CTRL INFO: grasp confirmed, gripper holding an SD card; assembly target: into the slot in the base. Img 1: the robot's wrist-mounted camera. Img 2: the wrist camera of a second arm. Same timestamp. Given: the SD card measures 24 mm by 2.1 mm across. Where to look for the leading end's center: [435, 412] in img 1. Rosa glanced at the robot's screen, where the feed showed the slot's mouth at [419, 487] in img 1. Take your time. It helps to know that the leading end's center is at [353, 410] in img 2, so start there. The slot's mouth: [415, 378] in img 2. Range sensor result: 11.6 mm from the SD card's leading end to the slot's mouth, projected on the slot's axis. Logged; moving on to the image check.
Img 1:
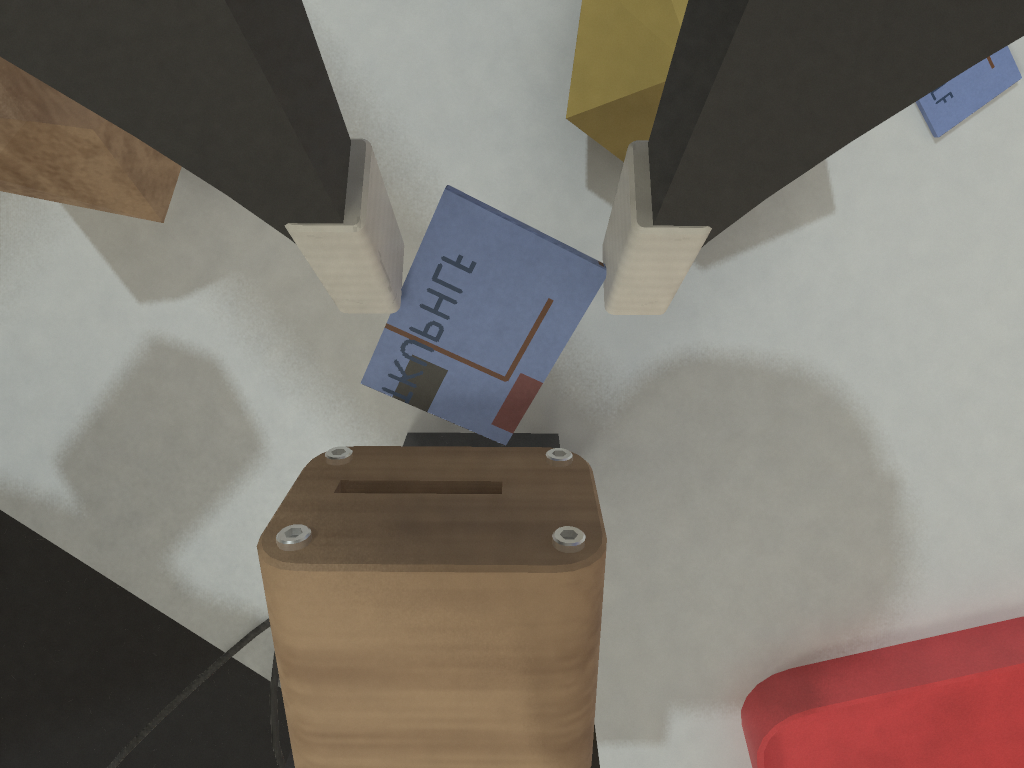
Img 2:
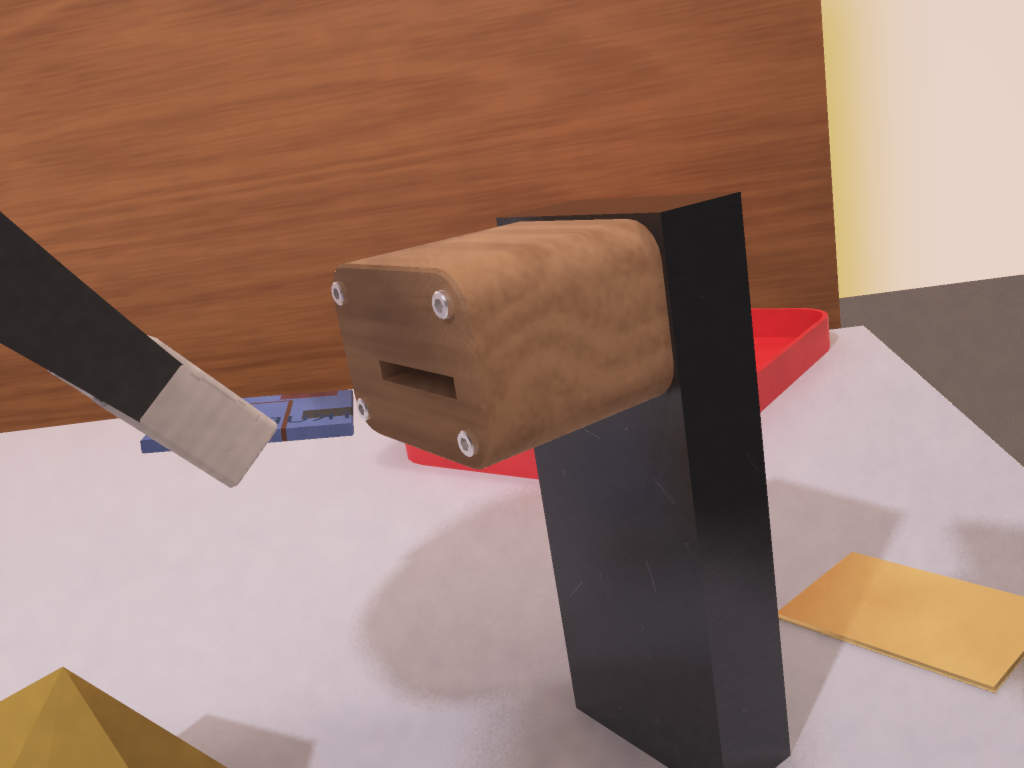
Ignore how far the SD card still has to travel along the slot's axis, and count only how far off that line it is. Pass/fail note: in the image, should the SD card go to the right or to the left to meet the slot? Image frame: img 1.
To the left
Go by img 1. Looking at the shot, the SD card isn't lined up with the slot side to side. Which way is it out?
Right
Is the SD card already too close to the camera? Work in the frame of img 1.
No
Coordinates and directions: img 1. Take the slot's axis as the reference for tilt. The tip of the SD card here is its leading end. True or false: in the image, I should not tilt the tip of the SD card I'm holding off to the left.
True
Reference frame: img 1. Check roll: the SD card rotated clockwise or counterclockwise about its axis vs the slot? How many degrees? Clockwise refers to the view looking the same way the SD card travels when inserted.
0°
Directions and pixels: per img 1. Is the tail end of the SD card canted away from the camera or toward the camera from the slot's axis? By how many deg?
toward, 12°
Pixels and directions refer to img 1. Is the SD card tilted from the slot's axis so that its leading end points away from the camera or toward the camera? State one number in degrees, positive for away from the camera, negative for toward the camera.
+12
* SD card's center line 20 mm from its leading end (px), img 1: [491, 304]
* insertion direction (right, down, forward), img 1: [-0.01, 0.93, 0.37]
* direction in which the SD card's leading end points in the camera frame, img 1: [-0.45, 0.77, 0.45]
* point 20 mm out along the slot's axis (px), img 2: [310, 413]
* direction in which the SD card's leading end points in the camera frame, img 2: [0.98, -0.08, 0.16]
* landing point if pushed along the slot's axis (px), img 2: [411, 391]
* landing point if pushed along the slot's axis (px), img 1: [438, 478]
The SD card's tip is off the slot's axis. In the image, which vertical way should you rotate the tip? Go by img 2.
Up
